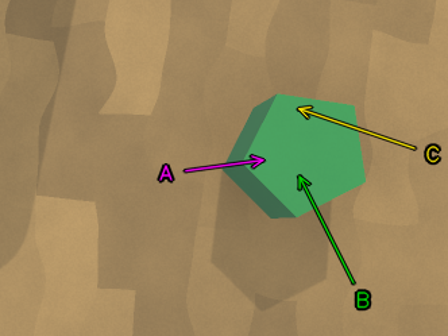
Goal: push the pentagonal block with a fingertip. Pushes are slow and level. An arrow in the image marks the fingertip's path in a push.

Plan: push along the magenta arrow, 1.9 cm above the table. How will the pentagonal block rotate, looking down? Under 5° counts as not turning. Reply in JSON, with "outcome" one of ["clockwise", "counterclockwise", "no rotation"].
{"outcome": "no rotation"}
